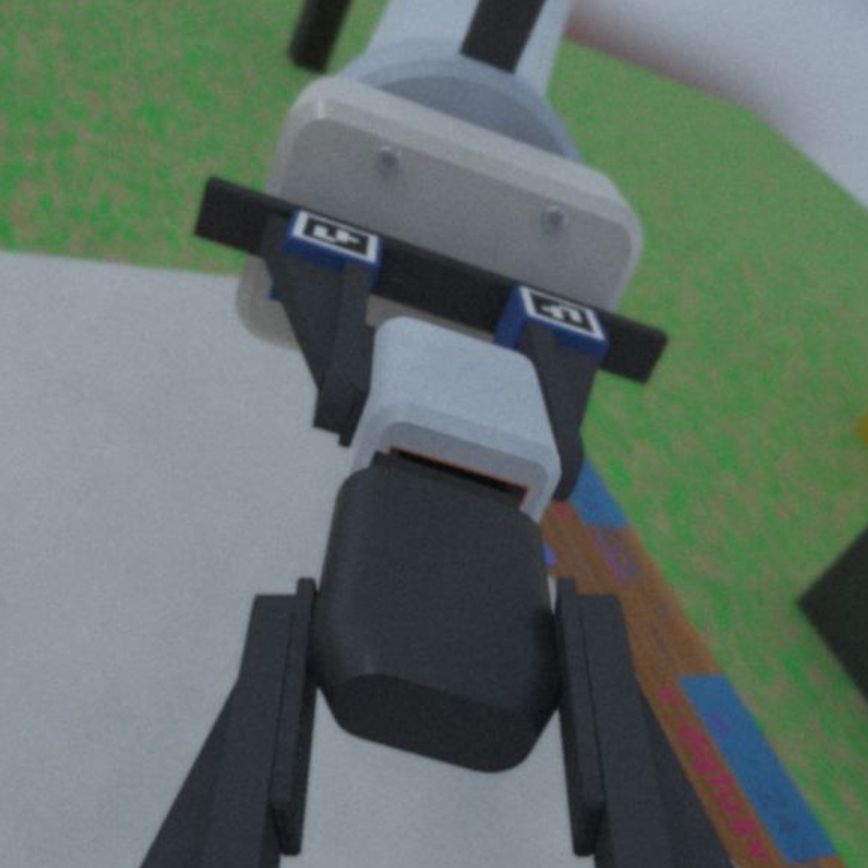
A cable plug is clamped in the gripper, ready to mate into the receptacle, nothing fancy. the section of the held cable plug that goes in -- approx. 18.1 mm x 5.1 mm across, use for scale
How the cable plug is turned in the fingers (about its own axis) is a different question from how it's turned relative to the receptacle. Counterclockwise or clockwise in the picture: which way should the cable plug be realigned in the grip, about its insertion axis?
counterclockwise
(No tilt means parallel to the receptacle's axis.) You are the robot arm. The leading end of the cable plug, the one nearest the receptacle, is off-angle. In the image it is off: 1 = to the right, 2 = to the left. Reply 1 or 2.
1
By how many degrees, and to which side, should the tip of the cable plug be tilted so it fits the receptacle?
2° to the left
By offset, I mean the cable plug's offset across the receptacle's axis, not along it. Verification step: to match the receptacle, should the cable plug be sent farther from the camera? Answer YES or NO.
YES
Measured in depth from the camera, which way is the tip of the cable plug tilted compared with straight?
Toward the camera
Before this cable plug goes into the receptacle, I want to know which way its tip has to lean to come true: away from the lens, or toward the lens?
Away from the lens
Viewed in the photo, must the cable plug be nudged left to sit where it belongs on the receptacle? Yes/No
No
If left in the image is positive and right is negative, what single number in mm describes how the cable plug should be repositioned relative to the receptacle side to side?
-2 mm
